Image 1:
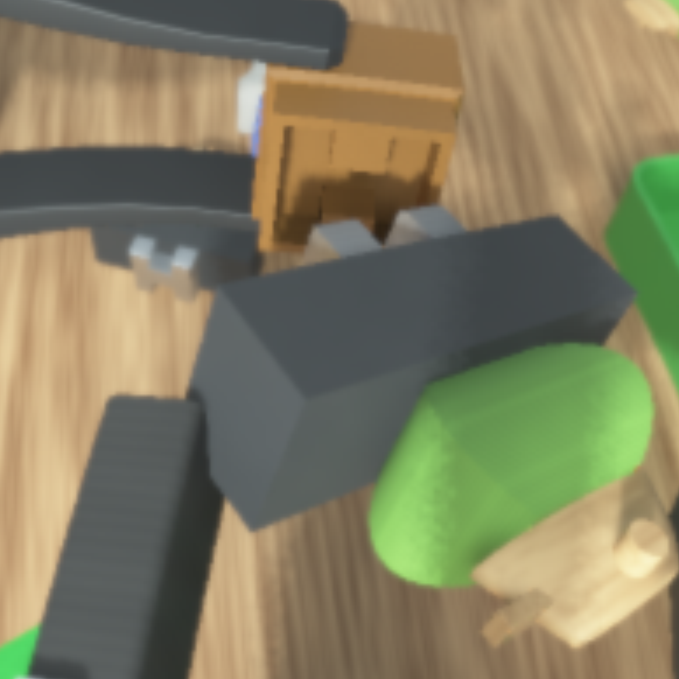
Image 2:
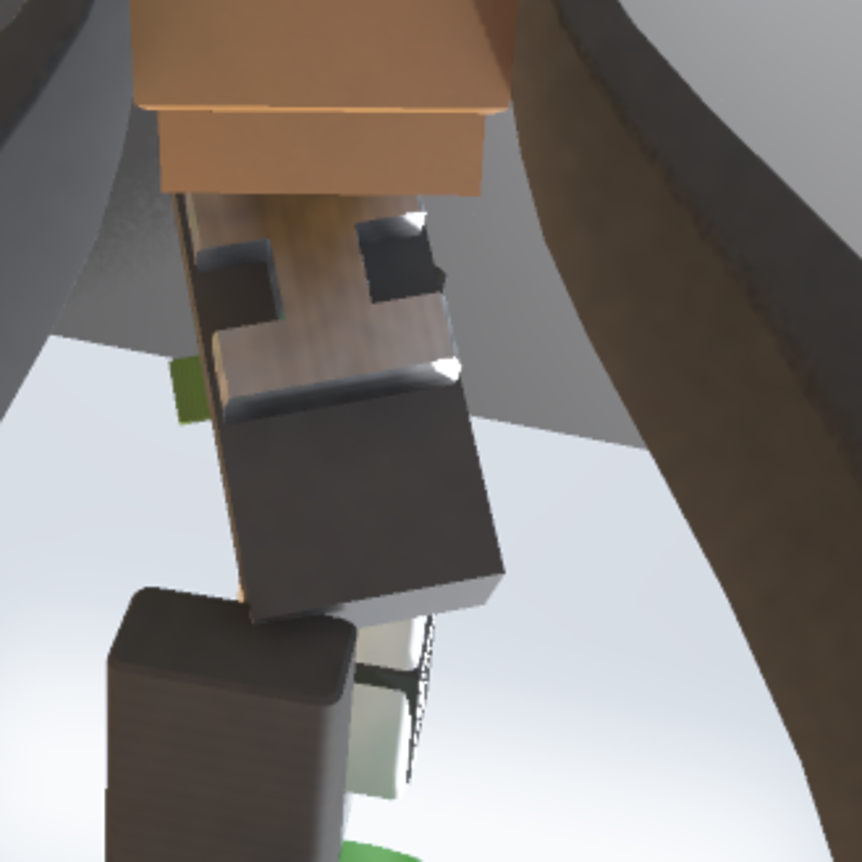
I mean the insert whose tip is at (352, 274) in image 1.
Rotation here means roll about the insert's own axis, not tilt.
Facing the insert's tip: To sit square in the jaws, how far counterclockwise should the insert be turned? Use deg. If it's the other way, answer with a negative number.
-26.4

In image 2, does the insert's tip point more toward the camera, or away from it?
toward

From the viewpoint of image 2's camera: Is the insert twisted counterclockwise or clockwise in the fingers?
counterclockwise
